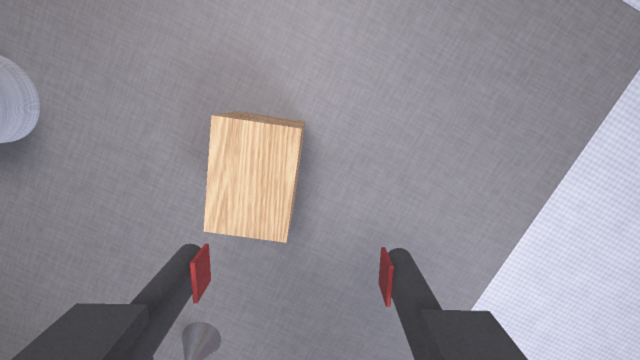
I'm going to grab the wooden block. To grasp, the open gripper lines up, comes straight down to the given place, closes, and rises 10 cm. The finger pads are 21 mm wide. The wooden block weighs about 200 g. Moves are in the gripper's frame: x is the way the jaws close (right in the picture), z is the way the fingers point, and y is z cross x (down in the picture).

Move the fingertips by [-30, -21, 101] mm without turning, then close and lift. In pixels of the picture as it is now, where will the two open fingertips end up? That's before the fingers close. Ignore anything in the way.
[211, 175] and [321, 177]

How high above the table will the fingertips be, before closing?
34 mm

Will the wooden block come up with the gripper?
Yes.

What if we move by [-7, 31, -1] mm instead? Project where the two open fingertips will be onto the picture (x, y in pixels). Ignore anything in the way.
[200, 315] and [362, 318]

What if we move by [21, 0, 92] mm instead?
[273, 205] and [384, 207]

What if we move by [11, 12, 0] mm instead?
[232, 282] and [398, 285]

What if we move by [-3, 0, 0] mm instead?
[204, 261] and [373, 265]

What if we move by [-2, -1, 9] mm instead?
[211, 252] and [372, 255]

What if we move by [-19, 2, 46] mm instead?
[203, 230] and [338, 232]

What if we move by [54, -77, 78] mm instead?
[319, 106] and [445, 109]

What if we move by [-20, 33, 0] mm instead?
[175, 317] and [337, 320]
